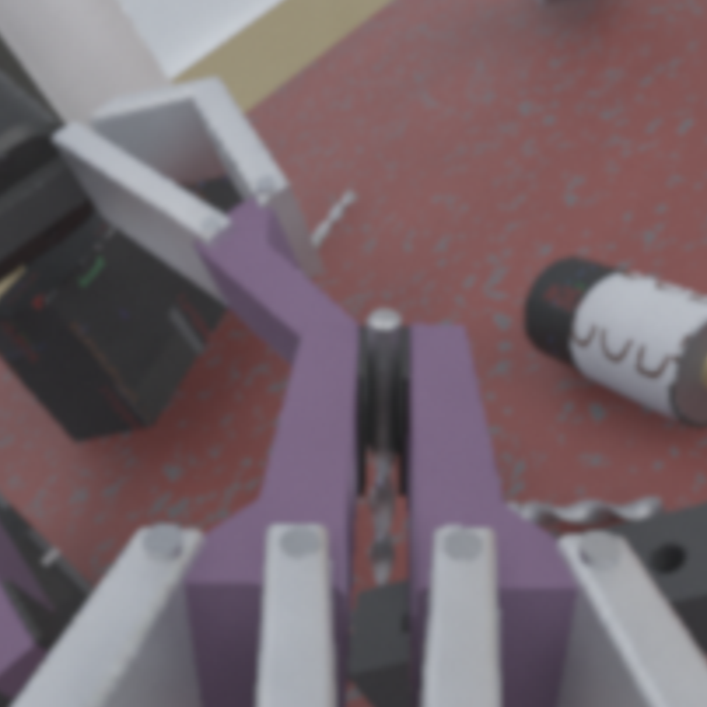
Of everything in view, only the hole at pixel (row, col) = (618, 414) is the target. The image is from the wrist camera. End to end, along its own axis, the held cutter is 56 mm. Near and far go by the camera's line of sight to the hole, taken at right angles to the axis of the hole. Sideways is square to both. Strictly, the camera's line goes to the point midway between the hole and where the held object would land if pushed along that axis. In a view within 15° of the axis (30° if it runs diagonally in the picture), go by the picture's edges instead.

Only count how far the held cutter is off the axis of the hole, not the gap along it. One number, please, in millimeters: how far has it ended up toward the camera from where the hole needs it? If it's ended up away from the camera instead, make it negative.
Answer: -6.0 mm
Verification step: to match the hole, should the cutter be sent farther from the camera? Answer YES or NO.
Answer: NO
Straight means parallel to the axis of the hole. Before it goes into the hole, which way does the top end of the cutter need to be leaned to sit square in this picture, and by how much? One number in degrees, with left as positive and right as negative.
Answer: 25°
